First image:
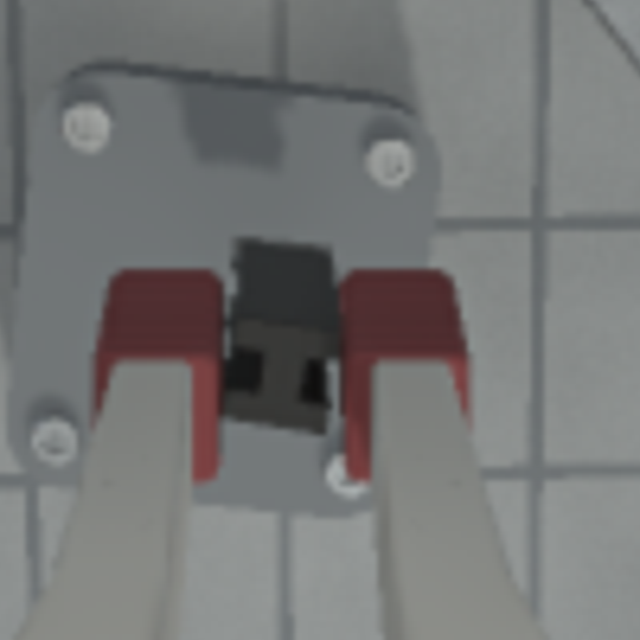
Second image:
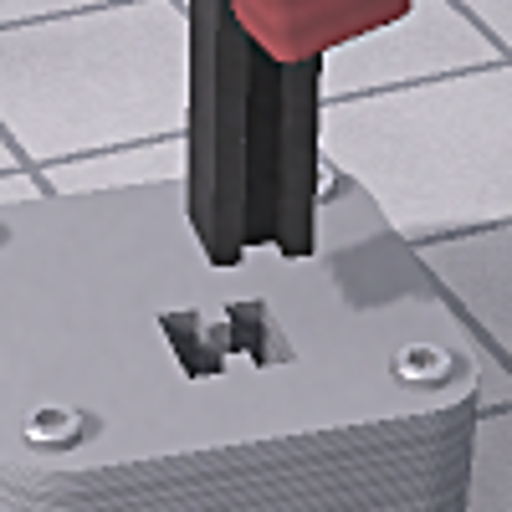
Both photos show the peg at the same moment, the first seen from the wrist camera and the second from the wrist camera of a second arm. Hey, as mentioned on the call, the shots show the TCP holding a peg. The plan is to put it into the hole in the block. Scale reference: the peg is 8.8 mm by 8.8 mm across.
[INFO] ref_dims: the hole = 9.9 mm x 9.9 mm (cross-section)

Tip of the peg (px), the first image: (280, 289)
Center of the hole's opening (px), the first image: (277, 288)
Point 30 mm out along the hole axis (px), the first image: (285, 353)
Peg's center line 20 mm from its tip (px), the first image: (281, 333)
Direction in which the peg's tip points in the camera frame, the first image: [0.00, -0.21, 0.98]
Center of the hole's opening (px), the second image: (227, 338)
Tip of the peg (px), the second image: (249, 236)
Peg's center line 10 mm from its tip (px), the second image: (252, 129)
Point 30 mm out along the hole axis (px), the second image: (236, 18)
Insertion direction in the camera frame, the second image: [-0.01, 0.71, 0.71]
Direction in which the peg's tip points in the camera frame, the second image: [0.00, 0.72, 0.69]
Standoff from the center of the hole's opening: 9.7 mm
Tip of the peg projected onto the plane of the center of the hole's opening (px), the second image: (246, 334)
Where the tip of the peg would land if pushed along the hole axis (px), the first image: (278, 270)

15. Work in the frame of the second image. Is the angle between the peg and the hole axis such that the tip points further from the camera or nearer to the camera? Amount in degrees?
1 degree nearer

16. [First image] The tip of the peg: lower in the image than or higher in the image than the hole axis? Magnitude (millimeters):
1.8 mm higher
